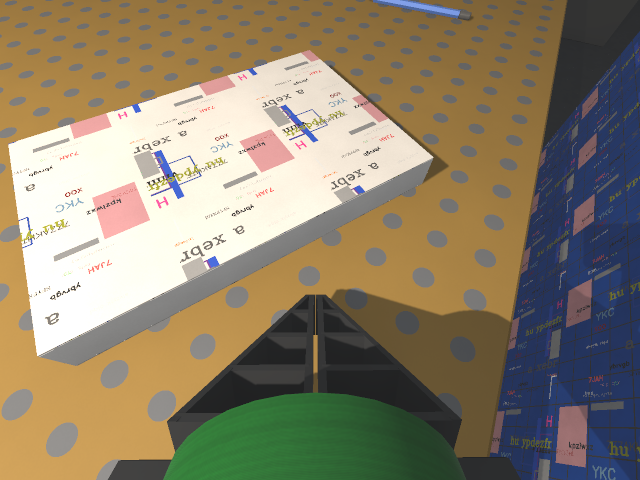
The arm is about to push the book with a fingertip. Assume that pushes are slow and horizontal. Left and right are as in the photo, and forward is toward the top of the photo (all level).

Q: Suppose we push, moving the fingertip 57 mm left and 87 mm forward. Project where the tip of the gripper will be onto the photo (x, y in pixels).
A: [225, 170]

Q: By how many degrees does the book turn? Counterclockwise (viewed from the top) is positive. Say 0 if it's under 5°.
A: 0

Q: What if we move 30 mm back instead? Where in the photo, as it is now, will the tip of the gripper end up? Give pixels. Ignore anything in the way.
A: [315, 373]

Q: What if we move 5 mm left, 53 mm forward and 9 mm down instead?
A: [308, 224]
